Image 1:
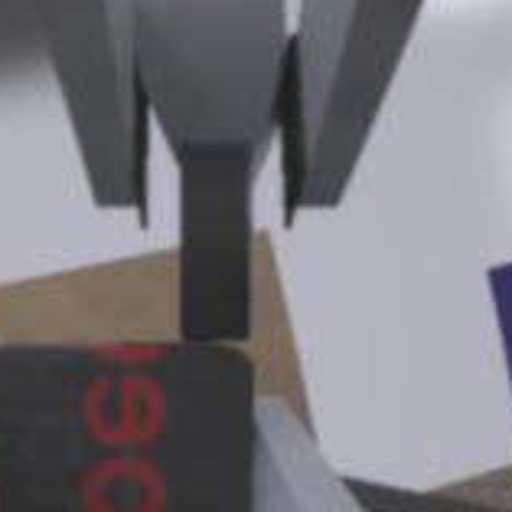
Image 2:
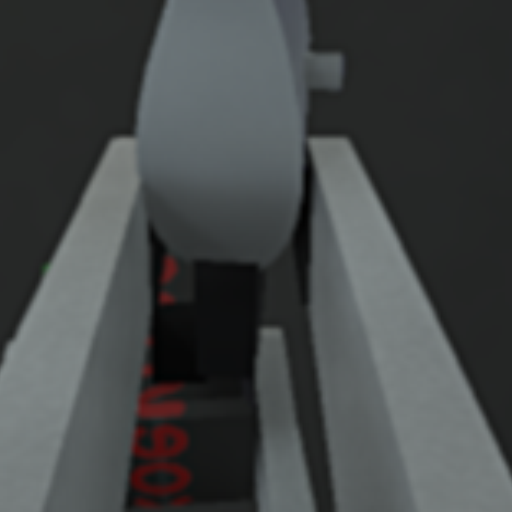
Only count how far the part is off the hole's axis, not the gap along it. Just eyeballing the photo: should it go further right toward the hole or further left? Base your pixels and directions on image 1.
It should go further left.
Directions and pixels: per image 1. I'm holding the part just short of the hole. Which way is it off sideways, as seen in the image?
Right.
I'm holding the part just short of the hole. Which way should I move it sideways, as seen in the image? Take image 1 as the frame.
Left.
